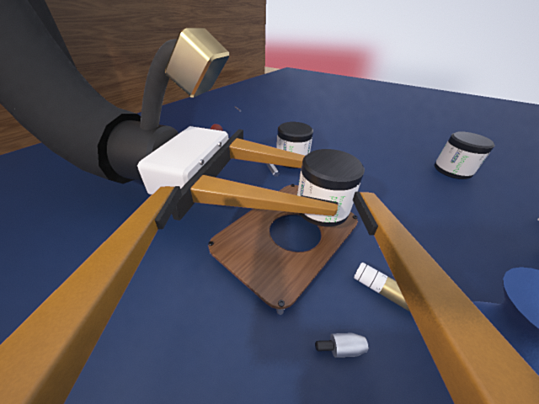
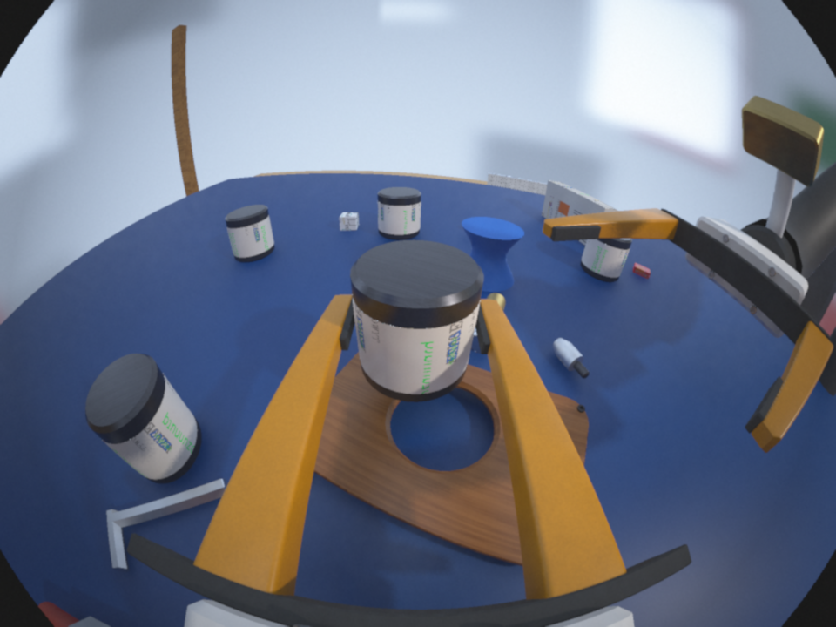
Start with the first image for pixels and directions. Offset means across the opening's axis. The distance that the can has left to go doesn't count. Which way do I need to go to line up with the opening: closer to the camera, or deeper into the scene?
Closer to the camera.

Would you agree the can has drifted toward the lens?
No

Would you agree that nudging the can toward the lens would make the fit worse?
No

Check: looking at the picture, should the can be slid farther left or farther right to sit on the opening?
Farther left

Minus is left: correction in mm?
-19 mm
